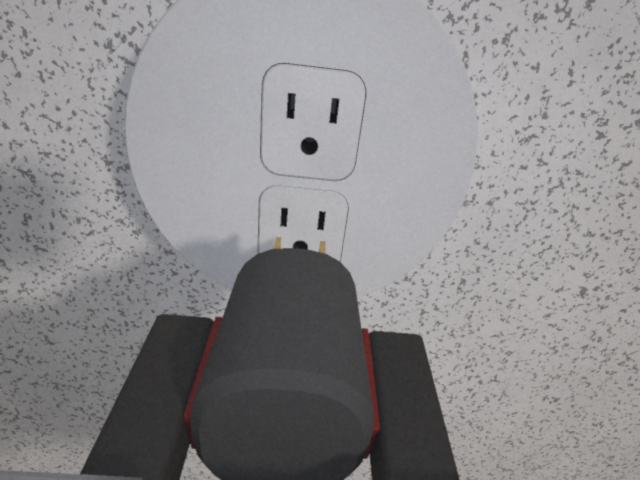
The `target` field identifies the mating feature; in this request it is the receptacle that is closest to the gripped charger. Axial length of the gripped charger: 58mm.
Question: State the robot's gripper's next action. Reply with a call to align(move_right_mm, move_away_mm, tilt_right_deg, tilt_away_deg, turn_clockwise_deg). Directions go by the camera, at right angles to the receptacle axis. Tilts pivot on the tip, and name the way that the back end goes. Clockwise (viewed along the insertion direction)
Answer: align(0.0, -0.1, 0, 0, 0)
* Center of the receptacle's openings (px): (301, 232)
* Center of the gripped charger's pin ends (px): (298, 262)
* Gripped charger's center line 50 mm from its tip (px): (284, 407)
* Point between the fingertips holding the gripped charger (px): (291, 339)
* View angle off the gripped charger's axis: 31.9°
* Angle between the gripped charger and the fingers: 7.5°
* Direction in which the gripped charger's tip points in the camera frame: [0.00, -0.49, 0.87]
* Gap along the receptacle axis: 19.7 mm
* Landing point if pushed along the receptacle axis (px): (301, 232)
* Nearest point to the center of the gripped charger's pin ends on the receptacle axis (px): (298, 262)
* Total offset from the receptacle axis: 0.1 mm
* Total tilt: 0.0°
